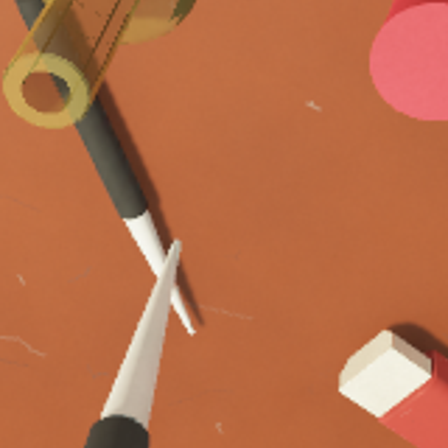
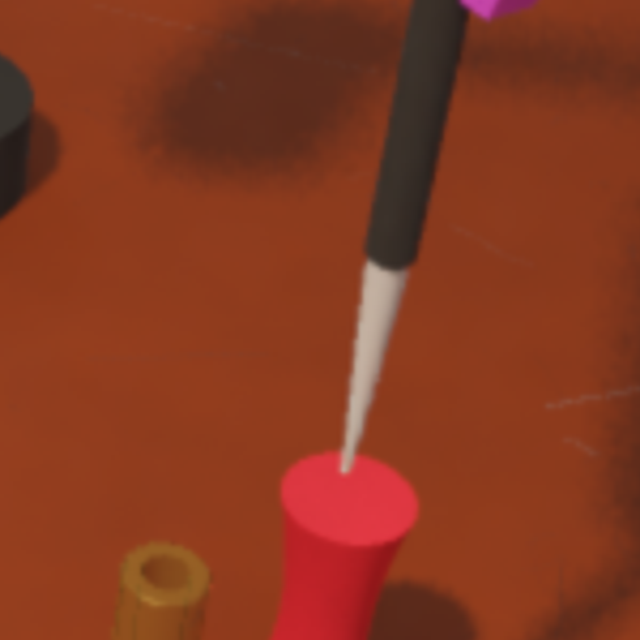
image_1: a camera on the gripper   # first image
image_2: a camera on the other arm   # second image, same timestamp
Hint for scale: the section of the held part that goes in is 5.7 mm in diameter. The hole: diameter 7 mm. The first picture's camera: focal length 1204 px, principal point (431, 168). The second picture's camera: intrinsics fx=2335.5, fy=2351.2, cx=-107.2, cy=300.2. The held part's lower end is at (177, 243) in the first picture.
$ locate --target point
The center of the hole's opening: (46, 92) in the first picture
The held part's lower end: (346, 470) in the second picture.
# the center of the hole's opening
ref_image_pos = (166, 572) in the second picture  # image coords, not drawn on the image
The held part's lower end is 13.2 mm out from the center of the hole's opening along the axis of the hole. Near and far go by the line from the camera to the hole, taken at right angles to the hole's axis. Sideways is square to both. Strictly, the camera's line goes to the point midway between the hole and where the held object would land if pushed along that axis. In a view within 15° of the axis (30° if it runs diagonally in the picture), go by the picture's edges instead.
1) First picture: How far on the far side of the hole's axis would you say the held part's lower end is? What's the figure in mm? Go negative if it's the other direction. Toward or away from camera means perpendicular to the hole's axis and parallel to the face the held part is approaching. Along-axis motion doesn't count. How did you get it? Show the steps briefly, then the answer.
The first picture: tip at (177, 243), hole at (46, 92)
The second picture: tip at (346, 470), hole at (166, 572)
Let g be the gap along the axis, d the offset away from the first picture's camera, and s the offset to the right in the first picture
s ≈ 24.6 mm
In the first picture it looks 10.6 mm out along the axis: 0.56 g + 0.82 d - 0.1 s = 10.6
In the second picture it looks 17.8 mm out along the axis: 0.73 g - 0.5 d + 0.47 s = 17.8
Solving: g = 13.3 mm, d = 6.9 mm
Answer: 6.9

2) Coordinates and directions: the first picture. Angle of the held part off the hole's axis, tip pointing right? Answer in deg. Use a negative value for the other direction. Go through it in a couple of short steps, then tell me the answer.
Tip at (177, 243)
30 mm back along its center line: (133, 392)
If it were straight, that would be at (133, 392)
The difference has a component of 0.0 px right
At about 8.39 px/mm, that's 0.0 / 8.39 = 0.0 mm
Its rear end leans asin(0.0 / 30) = 0° that way
Answer: 0

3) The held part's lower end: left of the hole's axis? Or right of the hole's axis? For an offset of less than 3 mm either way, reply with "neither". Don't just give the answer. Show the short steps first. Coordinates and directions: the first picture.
Tip at (177, 243), hole at (46, 92)
Gap along the axis ≈ 13.2 mm
Pushed straight in, it lands at (192, 190)
Its miss has a component of 172.5 px right
Scale that way ≈ 7.02 px/mm
Offset = 172.5 / 7.02 = 24.6 mm
Answer: right
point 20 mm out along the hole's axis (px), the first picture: (4, 169)
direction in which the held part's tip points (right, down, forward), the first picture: [0.00, -0.55, 0.84]
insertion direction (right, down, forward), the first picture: [0.00, -0.55, 0.84]
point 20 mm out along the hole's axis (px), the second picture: (182, 464)
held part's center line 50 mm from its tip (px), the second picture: (406, 172)
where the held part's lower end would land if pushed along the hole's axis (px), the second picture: (331, 540)
